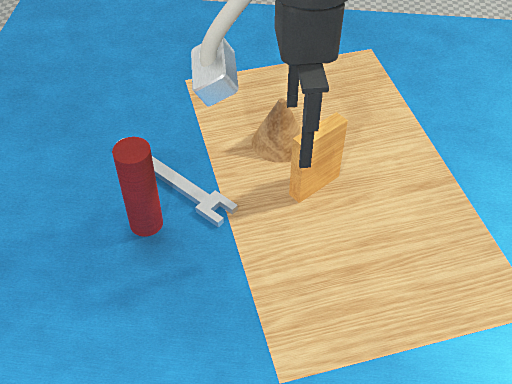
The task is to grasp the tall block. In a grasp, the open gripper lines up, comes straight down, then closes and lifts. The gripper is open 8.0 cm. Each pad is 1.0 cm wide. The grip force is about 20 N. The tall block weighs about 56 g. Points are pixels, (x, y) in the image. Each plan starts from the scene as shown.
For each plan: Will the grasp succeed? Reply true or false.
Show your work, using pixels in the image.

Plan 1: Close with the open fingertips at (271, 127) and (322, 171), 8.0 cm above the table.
Way in: clear.
The fingers overlap it by 0.8 cm from their tips.
Width at the pads: 1.6 cm
Once gripped, the pads press on it head-on.
Weight: about 56 g
Center of mass: (317, 158), 3.0 cm horizontally from the middle of where it's gripped
The pads can hold that.
Answer: true

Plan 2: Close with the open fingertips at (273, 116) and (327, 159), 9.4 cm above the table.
Way in: clear.
Between the pads: nothing. They close 0.6 cm short of it.
Answer: false

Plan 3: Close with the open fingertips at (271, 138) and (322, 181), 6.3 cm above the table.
Way in: clear.
The fingers overlap it by 2.5 cm from their tips.
Width at the pads: 1.6 cm
Once gripped, the pads press on it head-on.
Weight: about 56 g
Center of mass: (317, 158), 3.0 cm horizontally from the middle of where it's gripped
The pads can hold that.
Answer: true

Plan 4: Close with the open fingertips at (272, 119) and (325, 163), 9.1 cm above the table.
Way in: clear.
Between the pads: nothing. They close 0.3 cm short of it.
Answer: false

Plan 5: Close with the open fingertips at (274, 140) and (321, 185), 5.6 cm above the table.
Way in: clear.
The fingers overlap it by 3.2 cm from their tips.
Width at the pads: 1.6 cm
Once gripped, the pads press on it head-on.
Weight: about 56 g
Center of mass: (317, 158), 2.9 cm horizontally from the middle of where it's gripped
The pads can hold that.
Answer: true
